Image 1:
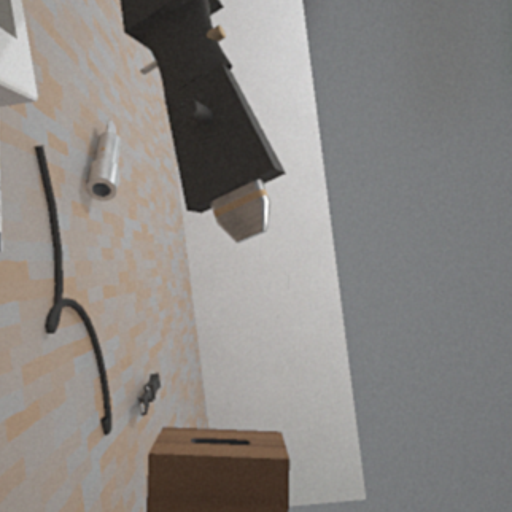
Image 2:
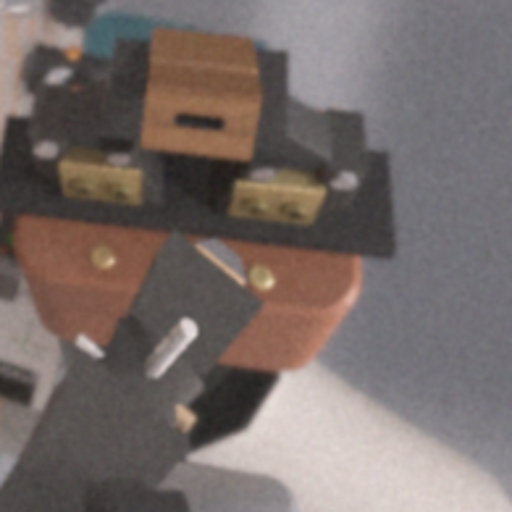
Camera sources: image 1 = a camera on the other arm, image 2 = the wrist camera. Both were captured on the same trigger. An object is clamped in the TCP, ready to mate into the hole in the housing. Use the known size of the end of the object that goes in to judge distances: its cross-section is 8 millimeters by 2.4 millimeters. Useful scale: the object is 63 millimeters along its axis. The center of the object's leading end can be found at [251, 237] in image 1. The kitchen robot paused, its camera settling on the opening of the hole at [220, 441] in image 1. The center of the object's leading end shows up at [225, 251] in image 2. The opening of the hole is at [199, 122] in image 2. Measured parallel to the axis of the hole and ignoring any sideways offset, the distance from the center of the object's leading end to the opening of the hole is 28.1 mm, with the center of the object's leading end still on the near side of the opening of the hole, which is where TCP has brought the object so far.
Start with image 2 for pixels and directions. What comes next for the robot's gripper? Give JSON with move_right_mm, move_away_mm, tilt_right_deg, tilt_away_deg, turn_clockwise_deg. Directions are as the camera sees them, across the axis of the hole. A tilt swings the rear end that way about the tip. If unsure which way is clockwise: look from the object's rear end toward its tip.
{"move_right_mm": -3.0, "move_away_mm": -3.4, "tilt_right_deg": 19, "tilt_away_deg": 9, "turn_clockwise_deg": -24}

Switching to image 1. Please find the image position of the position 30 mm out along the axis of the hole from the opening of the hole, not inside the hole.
[226, 225]

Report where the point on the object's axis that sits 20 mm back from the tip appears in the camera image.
[205, 106]

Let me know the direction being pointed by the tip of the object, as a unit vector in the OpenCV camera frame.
[0.32, 0.93, -0.16]

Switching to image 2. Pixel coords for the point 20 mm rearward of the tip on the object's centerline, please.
[170, 336]

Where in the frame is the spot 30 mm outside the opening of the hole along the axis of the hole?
[201, 239]

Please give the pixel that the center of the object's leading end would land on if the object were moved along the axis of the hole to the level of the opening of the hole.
[219, 140]

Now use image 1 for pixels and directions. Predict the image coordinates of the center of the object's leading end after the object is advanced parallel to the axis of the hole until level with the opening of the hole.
[246, 449]

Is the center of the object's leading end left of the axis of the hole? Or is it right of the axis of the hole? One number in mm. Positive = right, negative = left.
3.5

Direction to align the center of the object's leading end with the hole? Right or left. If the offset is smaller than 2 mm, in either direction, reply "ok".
Left

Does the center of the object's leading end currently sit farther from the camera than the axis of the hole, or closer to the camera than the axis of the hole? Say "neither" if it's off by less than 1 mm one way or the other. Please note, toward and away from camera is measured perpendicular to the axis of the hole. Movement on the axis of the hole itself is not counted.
Closer

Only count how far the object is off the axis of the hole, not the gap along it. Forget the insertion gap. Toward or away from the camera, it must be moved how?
Away from the camera
